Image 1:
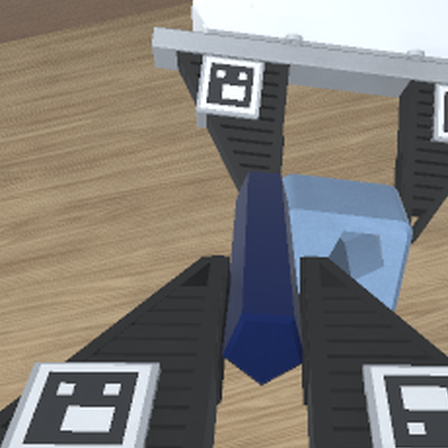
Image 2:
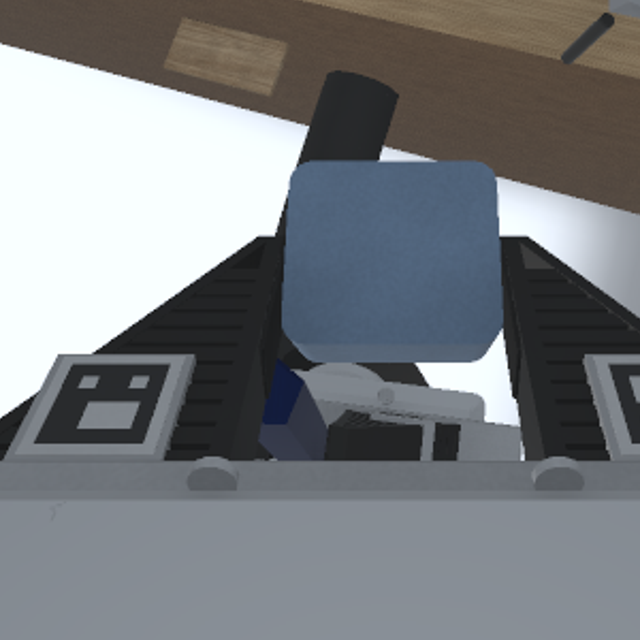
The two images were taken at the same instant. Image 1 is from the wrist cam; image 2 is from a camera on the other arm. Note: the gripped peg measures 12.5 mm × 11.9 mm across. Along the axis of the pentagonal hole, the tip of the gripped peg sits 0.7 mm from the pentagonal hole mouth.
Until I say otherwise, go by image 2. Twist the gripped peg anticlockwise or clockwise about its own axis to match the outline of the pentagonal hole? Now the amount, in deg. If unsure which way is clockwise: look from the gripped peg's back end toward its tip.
Clockwise, 2°

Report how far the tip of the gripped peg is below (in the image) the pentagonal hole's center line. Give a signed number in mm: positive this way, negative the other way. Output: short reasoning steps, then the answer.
Tip at (266, 390), pentagonal hole at (414, 306)
Gap along the axis ≈ 0.7 mm
Pushed straight in, it lands at (265, 390)
Its miss has a component of 83.8 px toward the bottom of the picture
Scale that way ≈ 5.92 px/mm
Offset = 83.8 / 5.92 = 14.2 mm
Final answer: +14.2

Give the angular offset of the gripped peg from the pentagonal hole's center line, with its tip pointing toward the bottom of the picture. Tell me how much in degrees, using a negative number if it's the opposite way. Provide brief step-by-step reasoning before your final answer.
Tip at (266, 390)
50 mm back along its center line: (299, 437)
If it were straight, that would be at (300, 411)
The difference has a component of 25.7 px toward the bottom of the picture
At about 4.72 px/mm, that's 25.7 / 4.72 = 5.4 mm
Its back end leans asin(5.4 / 50) = 6° that way, so its tip points toward the top of the picture
Final answer: -6
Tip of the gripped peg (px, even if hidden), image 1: (262, 192)
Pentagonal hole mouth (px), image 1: (357, 254)
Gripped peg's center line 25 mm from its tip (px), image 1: (263, 232)
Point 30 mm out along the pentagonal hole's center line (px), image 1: (372, 326)
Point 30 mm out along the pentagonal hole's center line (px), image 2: (412, 333)
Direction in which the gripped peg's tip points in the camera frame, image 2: [0.00, -0.49, -0.87]
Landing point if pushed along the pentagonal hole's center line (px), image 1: (262, 191)

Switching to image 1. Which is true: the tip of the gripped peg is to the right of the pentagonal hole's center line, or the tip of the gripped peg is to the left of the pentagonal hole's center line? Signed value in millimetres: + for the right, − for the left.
-21.1

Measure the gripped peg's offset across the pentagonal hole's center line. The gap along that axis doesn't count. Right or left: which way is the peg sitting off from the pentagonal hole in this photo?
left
